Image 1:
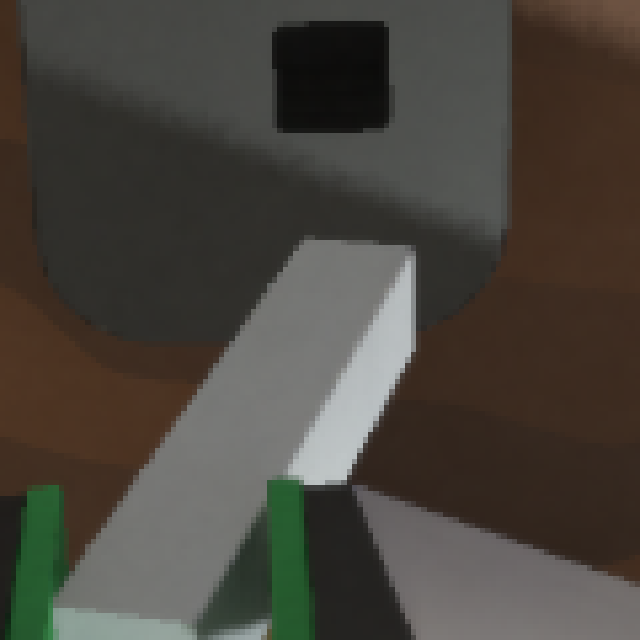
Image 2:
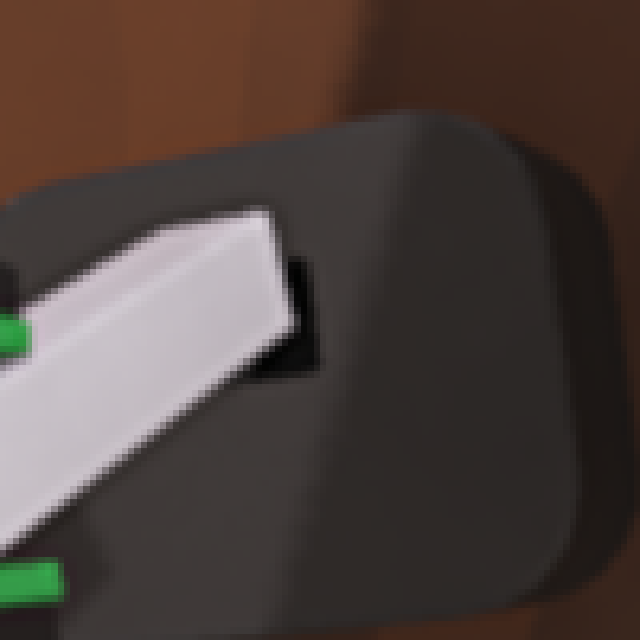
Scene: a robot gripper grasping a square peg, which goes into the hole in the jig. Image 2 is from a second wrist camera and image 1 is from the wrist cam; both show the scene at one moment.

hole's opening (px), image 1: (332, 77)
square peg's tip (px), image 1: (357, 295)
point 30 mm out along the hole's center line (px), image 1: (351, 209)
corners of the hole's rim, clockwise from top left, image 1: (272, 23), (390, 19), (390, 131), (275, 134)
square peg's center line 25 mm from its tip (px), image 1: (270, 439)
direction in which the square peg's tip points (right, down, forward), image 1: [0.28, -0.40, 0.88]
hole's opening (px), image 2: (260, 323)
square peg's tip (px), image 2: (223, 280)
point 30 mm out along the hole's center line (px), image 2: (116, 302)
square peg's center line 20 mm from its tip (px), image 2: (123, 347)
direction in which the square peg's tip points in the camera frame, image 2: [0.43, -0.29, 0.85]
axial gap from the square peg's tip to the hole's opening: 28.1 mm
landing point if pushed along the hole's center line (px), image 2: (348, 303)
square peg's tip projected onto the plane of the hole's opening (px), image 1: (338, 164)
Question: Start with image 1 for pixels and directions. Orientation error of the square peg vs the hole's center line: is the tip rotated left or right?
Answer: right
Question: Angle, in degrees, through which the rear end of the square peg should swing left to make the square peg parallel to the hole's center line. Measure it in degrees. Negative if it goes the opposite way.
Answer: -17
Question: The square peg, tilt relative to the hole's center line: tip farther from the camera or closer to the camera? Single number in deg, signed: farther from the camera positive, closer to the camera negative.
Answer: 3
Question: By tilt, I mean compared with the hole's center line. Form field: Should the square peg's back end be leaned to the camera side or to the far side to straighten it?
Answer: The back end should be leaned 3° to the far side.
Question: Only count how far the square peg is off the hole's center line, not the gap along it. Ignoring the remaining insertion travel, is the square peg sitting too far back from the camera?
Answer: Yes.
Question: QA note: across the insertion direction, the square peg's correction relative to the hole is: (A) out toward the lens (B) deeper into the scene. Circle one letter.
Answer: A
